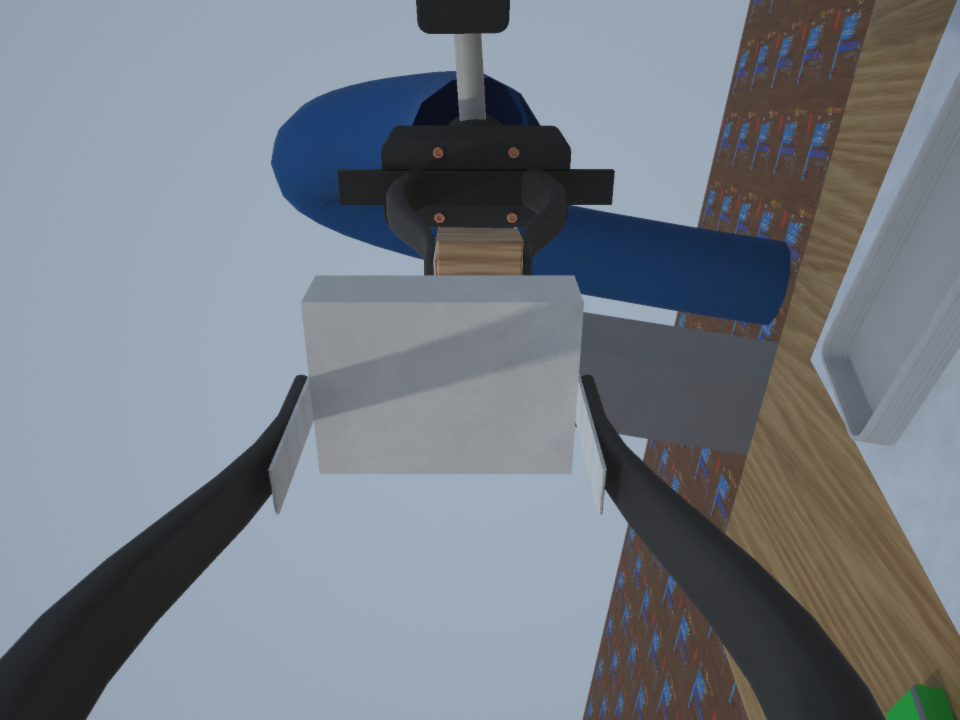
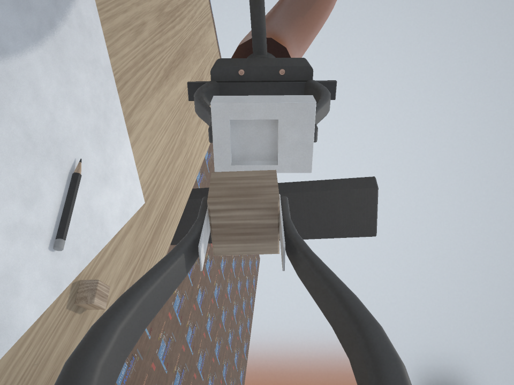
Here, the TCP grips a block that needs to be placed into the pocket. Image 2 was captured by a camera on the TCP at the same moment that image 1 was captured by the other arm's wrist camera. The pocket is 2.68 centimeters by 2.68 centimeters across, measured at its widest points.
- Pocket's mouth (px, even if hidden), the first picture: [468, 368]
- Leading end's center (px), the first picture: [479, 283]
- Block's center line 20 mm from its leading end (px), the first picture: [477, 268]
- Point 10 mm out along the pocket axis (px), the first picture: [468, 349]
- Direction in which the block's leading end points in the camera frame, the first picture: [0.02, 0.35, -0.94]
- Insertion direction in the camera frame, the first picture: [0.00, 0.45, -0.89]
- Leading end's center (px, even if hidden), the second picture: [245, 196]
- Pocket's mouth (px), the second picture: [254, 143]
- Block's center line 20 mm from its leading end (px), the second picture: [245, 225]
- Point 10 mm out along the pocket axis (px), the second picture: [253, 149]
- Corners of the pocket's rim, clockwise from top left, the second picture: [229, 119], [278, 119], [277, 165], [230, 165]
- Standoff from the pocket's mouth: 61.5 mm
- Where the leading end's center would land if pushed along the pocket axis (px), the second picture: [248, 146]
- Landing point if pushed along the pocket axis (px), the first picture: [481, 376]

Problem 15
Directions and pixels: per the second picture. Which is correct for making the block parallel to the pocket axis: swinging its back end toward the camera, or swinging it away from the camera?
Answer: Toward

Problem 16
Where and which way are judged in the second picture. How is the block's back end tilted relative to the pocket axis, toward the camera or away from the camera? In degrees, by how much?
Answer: Away, 6°

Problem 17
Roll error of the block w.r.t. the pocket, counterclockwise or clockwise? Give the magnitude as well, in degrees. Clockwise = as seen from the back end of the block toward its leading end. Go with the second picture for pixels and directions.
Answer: Counterclockwise, 1°

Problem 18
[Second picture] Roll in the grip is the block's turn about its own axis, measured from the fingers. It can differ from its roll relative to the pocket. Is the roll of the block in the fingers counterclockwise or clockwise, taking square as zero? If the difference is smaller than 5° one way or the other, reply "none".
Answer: none

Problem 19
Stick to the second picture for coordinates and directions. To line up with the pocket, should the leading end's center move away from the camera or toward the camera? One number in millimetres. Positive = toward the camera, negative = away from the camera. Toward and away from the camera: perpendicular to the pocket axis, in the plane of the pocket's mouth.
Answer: 2.2

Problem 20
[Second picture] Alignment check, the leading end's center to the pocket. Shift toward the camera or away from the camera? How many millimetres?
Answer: Toward, 2.2 mm

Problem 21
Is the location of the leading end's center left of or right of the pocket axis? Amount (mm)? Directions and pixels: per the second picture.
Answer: Left, 3.0 mm

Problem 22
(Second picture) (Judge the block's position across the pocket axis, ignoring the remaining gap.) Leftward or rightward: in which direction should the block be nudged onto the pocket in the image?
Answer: Rightward

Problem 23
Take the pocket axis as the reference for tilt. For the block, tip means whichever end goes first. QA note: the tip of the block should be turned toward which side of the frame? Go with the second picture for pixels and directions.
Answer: Right
